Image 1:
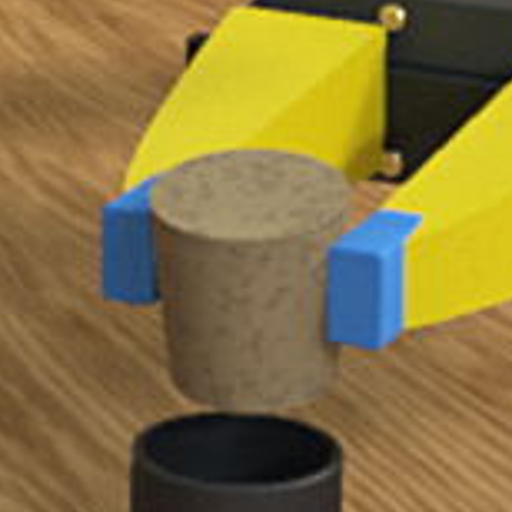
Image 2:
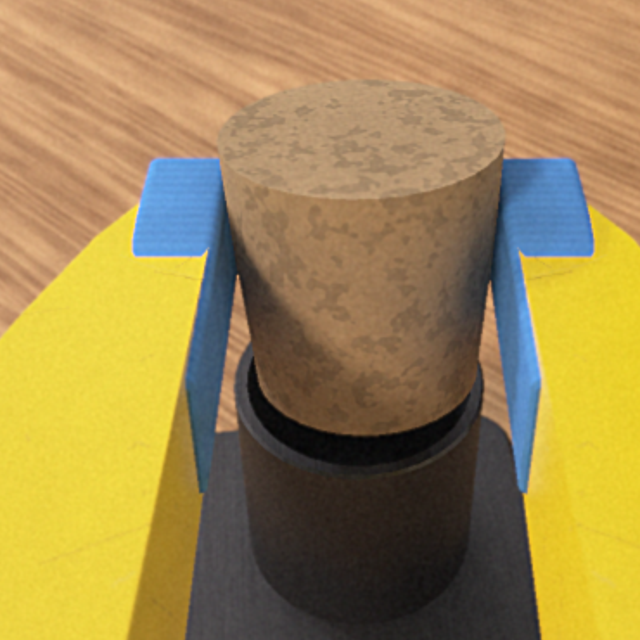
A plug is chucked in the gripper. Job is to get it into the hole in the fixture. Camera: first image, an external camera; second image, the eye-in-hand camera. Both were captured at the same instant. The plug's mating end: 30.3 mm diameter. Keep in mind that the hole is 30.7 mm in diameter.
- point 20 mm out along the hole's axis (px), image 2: (358, 268)
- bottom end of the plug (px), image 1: (254, 369)
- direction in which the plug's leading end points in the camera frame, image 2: [0.02, 0.86, 0.51]
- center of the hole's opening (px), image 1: (237, 447)
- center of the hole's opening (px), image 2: (359, 377)
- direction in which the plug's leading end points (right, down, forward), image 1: [0.03, 0.94, 0.33]
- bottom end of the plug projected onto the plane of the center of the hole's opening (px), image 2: (366, 420)

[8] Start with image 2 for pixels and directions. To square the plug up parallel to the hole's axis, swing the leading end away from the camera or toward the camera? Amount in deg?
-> away, 10.8°
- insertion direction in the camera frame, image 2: [0.00, 0.75, 0.66]
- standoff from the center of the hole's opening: 11 mm
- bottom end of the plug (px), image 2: (367, 364)
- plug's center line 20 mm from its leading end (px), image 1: (251, 259)
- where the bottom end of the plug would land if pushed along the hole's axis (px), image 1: (252, 431)
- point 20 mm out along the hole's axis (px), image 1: (241, 327)

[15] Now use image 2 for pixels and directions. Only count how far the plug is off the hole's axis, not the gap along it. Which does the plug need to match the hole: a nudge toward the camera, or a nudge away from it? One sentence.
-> It needs a nudge away from the camera.
